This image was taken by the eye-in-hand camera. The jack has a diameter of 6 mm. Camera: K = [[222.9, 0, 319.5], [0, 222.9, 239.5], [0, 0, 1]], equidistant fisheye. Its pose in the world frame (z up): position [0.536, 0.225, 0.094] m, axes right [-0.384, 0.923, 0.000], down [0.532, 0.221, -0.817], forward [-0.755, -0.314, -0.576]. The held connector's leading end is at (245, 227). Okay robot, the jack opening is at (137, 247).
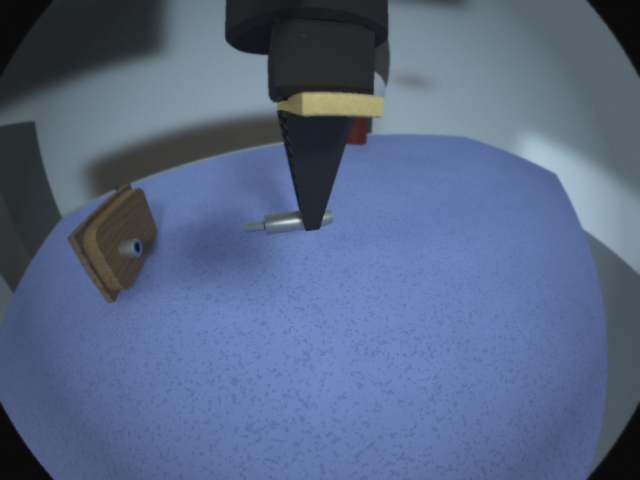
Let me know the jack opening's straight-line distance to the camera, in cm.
15.2 cm

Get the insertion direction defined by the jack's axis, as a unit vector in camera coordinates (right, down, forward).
[-0.97, 0.14, -0.19]

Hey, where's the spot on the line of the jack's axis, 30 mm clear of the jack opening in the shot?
(177, 240)

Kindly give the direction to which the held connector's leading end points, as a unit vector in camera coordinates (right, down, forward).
[-0.97, 0.14, -0.19]

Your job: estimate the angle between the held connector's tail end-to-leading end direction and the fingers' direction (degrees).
90

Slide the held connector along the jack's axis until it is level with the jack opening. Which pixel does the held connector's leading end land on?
(133, 246)

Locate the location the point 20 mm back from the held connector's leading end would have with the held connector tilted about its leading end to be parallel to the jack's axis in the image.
(282, 222)

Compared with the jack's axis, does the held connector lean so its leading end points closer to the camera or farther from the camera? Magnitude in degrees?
0 deg

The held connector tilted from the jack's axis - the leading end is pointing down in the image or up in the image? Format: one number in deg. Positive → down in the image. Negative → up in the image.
0

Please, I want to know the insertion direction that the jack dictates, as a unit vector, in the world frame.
[0.59, -0.81, 0.00]

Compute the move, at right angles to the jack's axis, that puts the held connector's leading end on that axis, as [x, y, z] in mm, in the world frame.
[-2.6, -1.9, -3.5]

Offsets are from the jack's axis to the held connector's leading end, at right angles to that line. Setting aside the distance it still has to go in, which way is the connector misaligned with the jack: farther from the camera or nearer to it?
Nearer

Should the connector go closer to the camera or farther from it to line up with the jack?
Farther

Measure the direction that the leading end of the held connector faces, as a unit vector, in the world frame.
[0.59, -0.81, 0.00]

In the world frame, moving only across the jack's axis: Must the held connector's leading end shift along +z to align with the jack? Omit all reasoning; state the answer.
No

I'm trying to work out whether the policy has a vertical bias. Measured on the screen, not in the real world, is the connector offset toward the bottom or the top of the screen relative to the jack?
Top
